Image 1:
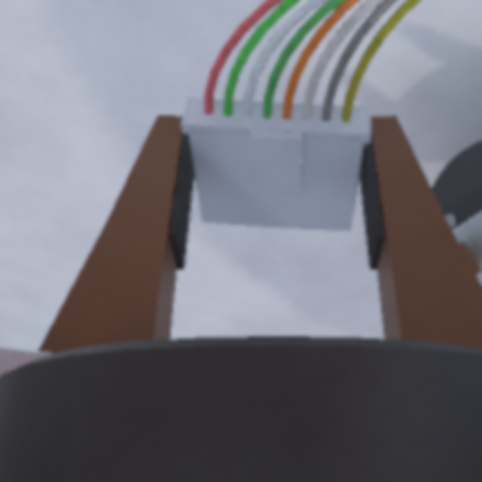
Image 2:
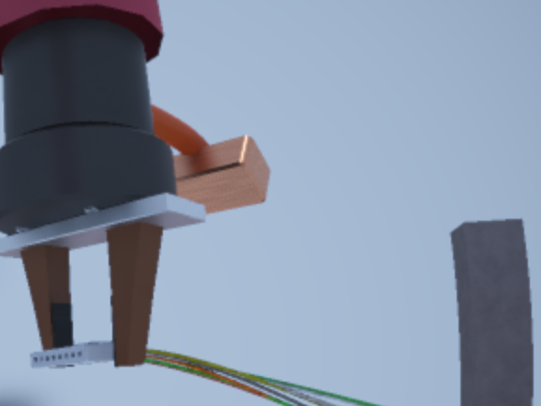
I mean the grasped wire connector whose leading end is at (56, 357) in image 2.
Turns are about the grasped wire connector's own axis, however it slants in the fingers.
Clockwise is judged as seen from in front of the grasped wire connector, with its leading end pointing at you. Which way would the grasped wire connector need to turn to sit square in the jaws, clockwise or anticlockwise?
clockwise
